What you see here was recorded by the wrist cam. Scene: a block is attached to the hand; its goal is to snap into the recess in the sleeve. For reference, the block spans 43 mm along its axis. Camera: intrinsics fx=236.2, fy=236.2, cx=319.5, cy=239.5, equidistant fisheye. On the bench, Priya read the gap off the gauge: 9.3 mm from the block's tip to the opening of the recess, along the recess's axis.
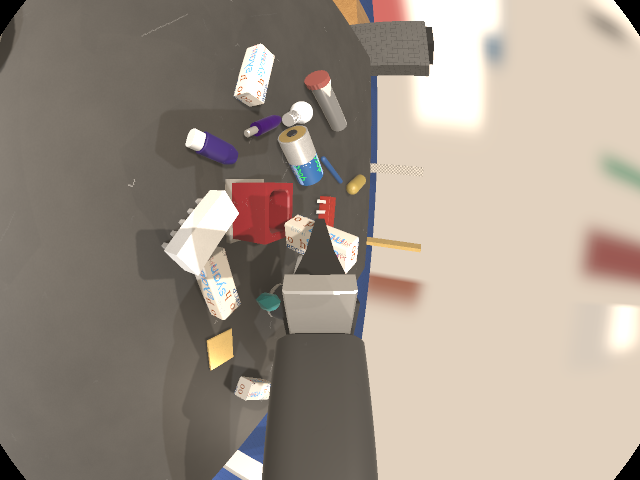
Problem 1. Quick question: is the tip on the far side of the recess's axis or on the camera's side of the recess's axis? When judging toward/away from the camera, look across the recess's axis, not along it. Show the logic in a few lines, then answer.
Tip at (292, 230), recess at (279, 211)
Gap along the axis ≈ 9.3 mm
Pushed straight in, it lands at (280, 229)
Its miss has a component of 2.4 px away from the camera
Scale that way ≈ 0.84 px/mm
Offset = 2.4 / 0.84 = 2.9 mm
So: Far side
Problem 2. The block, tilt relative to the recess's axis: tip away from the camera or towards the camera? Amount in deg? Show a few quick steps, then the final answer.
If it were straight, the block would be seen about 61° from end-on
It's seen about 55° from end-on
Its rear end leans 61 - 55 = 6° towards the camera, so its tip points away from the camera
So: 6 degrees away
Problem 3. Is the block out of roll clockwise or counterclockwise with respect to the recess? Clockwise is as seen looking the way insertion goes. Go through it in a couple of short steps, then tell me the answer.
Across its tip, its midline runs from (291, 218) to (293, 242)
Matched to the recess, that would run from (295, 216) to (290, 244)
So it's rolled about 21° counterclockwise
So: Counterclockwise
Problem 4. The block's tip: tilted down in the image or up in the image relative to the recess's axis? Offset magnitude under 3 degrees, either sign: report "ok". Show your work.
Tip at (292, 230)
30 mm back along its center line: (332, 248)
If it were straight, that would be at (337, 237)
The difference has a component of 11.1 px down in the image
At about 1.74 px/mm, that's 11.1 / 1.74 = 6.4 mm
Its rear end leans asin(6.4 / 30) = 12° that way, so its tip points up in the image
So: Up
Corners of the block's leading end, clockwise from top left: (283, 223), (298, 213), (300, 237), (286, 248)
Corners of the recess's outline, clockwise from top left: (270, 191), (289, 190), (288, 229), (270, 234)
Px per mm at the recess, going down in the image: 1.6
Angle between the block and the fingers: 55 degrees
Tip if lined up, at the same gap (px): (292, 212)
